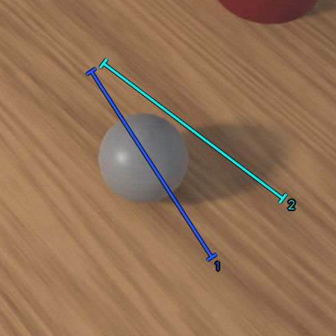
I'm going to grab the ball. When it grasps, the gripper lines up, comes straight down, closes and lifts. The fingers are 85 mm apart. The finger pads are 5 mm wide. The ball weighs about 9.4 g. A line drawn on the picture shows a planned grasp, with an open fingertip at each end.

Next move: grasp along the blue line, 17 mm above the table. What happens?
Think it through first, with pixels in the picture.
Open fingertips: [91, 71] and [211, 257]
Way in: clear.
The fingers overlap it by 14 mm from their tips.
Width at the pads: 29 mm
Once gripped, the pads press on it about 10° from head-on.
Weight: about 9.4 g
Center of mass: [143, 158], 1 mm horizontally from the middle of where it's gripped
The pads can hold that.
Answer: It's held firmly, and lifts cleanly.
